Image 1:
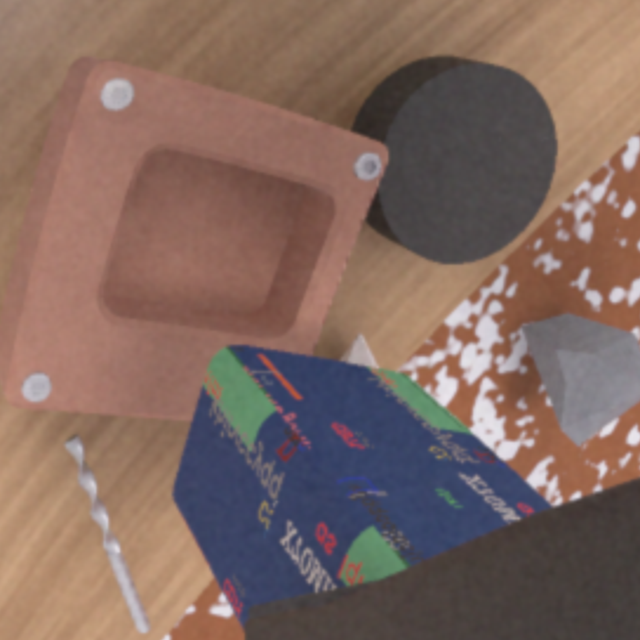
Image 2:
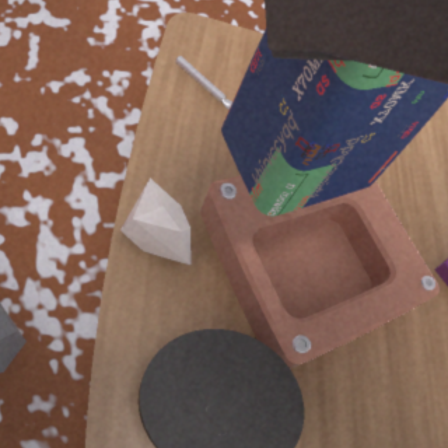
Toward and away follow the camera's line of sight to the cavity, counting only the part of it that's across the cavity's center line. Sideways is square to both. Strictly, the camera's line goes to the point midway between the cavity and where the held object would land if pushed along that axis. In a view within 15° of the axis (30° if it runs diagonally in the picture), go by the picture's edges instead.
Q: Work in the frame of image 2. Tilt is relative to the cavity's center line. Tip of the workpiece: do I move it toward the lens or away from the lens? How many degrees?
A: Away from the lens, 3°

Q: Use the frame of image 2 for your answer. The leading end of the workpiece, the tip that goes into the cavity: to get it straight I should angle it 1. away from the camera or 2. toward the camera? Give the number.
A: 1

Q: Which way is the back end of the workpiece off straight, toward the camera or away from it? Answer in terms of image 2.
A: Away from the camera, by 3°.

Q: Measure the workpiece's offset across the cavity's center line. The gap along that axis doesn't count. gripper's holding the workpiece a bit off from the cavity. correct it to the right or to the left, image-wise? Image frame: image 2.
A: to the right

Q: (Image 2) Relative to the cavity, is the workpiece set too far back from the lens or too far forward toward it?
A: Too far back from the lens, 3.2 mm.
